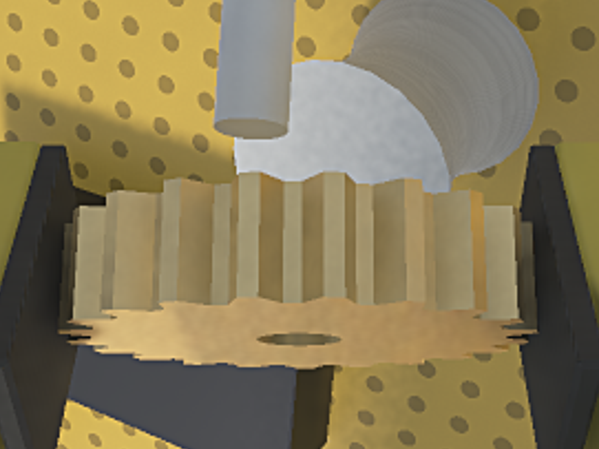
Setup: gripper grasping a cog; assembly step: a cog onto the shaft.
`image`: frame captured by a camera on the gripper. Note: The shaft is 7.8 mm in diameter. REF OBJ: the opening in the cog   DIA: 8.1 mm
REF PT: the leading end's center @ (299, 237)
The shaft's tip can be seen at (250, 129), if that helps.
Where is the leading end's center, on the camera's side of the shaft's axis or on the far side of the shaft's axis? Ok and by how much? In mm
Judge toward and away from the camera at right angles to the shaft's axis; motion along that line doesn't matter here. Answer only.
Camera's side, 4.3 mm
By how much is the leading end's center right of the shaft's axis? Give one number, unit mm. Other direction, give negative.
+5.5
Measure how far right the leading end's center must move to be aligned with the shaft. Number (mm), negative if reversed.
-5.5
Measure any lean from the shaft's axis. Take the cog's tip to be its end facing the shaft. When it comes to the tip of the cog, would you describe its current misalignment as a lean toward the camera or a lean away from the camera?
Away
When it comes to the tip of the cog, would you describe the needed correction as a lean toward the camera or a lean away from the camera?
Toward
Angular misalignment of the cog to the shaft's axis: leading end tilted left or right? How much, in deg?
Left, 2°
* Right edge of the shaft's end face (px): (288, 131)
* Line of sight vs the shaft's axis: 74°
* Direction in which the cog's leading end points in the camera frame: [0.00, -0.96, 0.27]
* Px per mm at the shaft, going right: 9.7
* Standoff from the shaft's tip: 11.9 mm
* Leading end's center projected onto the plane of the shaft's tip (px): (305, 120)
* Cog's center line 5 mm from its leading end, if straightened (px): (297, 288)
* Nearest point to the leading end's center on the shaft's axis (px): (243, 242)
